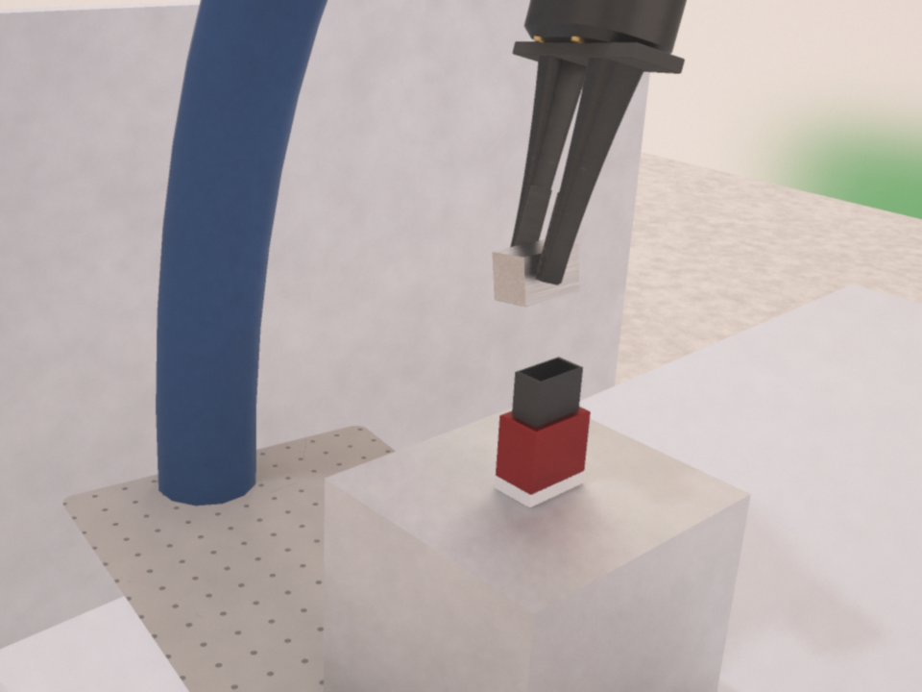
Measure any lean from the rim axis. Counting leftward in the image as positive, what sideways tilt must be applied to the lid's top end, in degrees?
-6°

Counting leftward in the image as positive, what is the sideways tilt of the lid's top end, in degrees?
6°

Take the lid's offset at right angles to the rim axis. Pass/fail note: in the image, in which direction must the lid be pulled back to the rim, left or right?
Right

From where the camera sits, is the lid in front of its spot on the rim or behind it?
behind

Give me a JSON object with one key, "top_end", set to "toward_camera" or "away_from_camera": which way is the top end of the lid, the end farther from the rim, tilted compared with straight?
{"top_end": "away_from_camera"}

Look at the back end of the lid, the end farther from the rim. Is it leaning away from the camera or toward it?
Away
